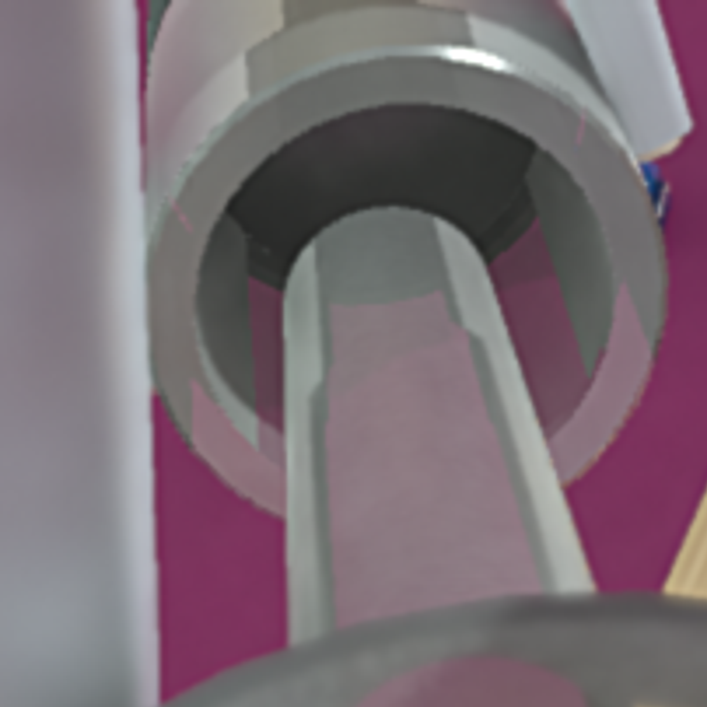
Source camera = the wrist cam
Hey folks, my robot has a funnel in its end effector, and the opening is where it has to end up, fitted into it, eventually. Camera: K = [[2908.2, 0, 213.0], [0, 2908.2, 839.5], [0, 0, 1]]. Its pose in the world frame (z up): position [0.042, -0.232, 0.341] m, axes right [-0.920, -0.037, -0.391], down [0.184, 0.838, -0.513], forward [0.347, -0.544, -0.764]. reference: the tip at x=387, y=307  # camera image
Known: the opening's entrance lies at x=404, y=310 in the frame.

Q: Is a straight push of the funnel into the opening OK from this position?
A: Yes. It's lined up and straight, so push it straight in.
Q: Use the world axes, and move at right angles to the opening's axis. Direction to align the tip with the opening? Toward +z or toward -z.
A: -z
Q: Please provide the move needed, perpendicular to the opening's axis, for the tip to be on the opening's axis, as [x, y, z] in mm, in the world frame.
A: [-0.5, 0.6, -1.8]
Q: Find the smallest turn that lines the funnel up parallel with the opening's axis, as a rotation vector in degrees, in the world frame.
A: [0, 0, 0]
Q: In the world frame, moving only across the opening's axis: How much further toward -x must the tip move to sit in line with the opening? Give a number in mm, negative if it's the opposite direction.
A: 0.5
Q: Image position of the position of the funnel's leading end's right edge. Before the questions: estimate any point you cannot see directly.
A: x=490, y=287
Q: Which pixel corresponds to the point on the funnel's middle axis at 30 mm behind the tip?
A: x=434, y=578
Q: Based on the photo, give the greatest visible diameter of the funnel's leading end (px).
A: 209 px
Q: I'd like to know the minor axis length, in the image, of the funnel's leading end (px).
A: 195 px
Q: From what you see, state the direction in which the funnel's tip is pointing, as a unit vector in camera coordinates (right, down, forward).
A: [-0.01, -0.52, 0.85]
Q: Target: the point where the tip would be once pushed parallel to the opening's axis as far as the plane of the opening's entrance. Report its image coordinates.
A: x=383, y=279
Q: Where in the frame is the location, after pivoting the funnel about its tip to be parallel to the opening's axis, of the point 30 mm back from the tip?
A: x=434, y=577
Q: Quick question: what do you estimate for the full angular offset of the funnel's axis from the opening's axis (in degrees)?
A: 0.1°
